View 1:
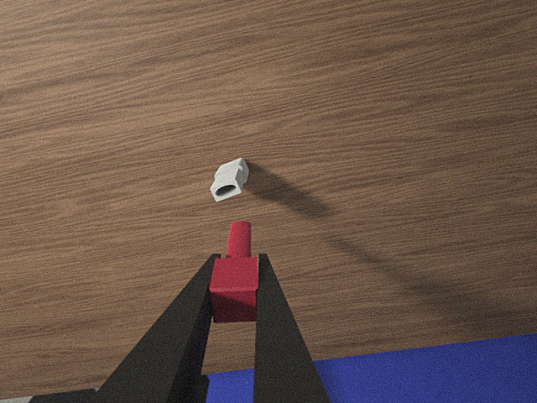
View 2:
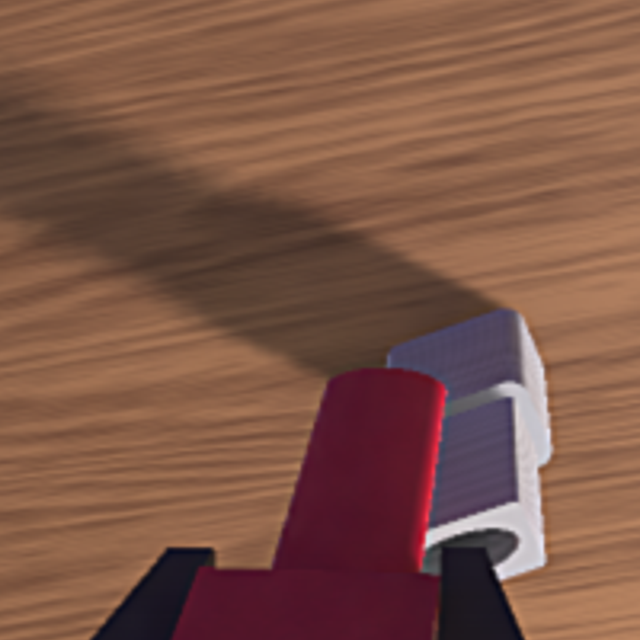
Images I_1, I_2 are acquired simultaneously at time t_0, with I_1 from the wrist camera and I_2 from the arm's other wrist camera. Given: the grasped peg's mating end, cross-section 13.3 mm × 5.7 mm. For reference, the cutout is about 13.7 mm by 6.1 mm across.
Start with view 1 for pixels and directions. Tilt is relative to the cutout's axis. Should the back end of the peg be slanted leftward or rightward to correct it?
It should be slanted leftward.

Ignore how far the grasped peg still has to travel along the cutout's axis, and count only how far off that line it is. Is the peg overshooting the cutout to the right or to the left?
right

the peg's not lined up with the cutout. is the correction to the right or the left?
to the left

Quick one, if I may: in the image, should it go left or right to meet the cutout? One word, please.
left

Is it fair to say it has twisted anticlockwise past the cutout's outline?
No

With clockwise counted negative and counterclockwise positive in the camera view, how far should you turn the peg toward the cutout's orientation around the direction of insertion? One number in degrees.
+21.4°

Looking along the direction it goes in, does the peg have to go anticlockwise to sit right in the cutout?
Yes

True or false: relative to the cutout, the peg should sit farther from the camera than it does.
False

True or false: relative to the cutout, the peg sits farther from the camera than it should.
True

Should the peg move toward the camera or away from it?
toward
